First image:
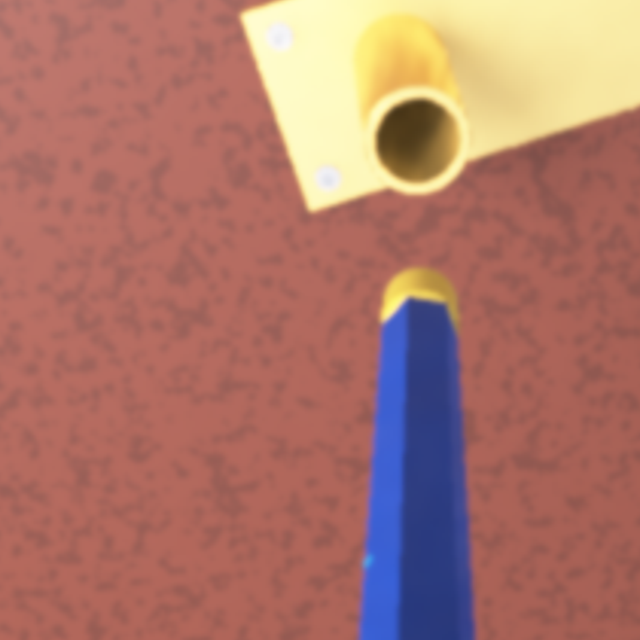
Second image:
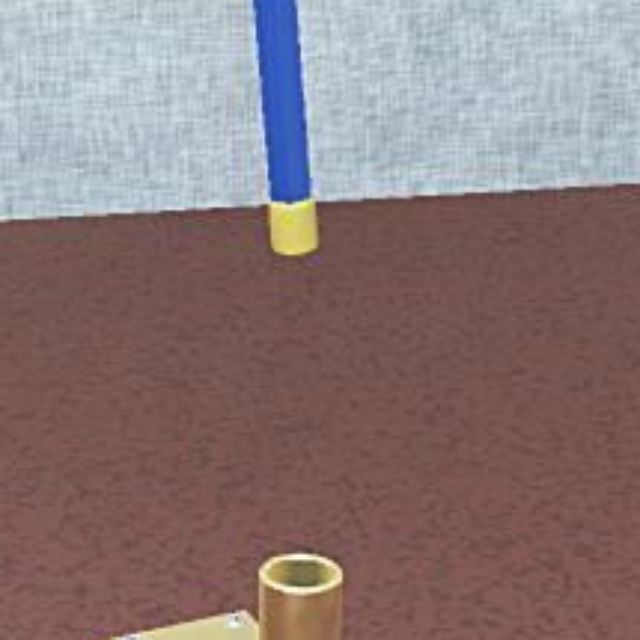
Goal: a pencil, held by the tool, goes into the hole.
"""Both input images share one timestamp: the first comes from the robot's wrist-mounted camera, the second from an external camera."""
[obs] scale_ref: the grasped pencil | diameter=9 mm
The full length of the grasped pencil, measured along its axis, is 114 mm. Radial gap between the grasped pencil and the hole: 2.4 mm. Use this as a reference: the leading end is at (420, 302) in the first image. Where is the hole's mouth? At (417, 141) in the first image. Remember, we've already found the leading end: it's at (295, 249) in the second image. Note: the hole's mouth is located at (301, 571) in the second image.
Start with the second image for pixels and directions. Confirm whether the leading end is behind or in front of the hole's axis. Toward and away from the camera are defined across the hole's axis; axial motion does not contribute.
in front
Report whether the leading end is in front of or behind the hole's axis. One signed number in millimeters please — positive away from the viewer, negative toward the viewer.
-5.4
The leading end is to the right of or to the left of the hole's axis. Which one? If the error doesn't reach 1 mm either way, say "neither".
left
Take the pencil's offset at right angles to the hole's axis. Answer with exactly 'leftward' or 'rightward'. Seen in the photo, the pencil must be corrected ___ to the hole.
rightward
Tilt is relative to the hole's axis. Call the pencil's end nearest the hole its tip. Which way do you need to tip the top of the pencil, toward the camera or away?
away
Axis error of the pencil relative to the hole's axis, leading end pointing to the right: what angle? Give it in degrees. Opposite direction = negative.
5
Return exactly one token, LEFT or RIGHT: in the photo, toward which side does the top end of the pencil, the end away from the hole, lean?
LEFT
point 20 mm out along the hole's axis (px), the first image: (427, 184)
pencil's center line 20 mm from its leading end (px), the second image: (287, 154)
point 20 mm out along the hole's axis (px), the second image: (303, 483)
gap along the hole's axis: 72.1 mm
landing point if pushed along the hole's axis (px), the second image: (288, 583)
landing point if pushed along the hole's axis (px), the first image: (387, 120)
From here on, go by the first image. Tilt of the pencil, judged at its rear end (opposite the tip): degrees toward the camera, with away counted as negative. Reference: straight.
7°
